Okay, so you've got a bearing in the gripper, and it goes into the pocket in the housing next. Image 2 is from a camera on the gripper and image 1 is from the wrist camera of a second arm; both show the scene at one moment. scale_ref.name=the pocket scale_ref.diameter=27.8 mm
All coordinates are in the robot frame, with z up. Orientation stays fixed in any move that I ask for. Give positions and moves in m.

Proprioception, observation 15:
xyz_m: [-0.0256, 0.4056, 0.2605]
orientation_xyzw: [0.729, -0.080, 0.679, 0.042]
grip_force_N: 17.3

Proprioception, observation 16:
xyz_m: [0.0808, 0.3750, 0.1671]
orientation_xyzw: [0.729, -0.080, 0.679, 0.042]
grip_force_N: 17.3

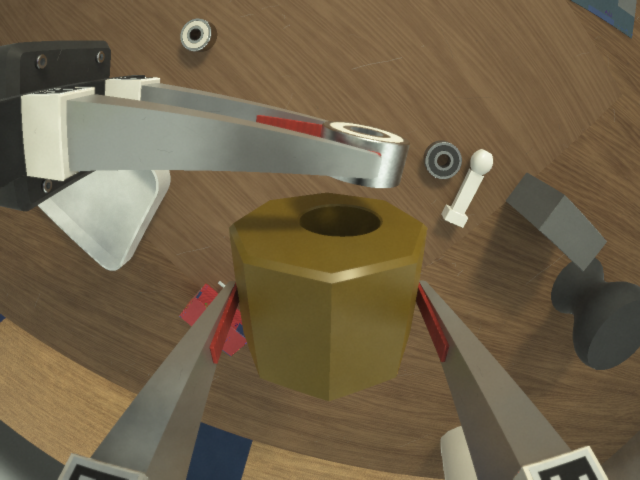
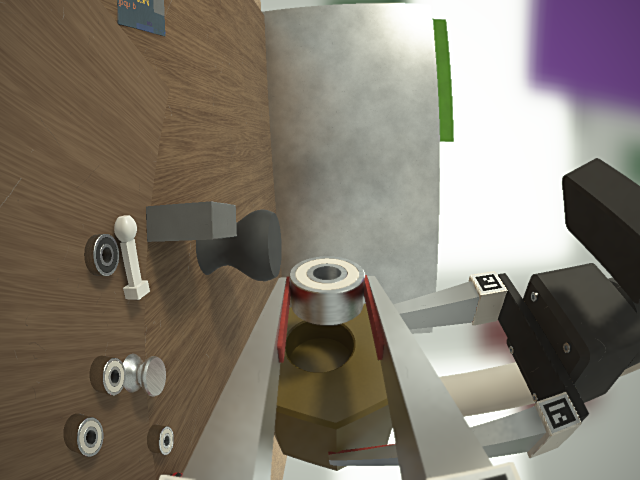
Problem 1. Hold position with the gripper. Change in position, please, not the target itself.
[0.0000, 0.0000, 0.0000]
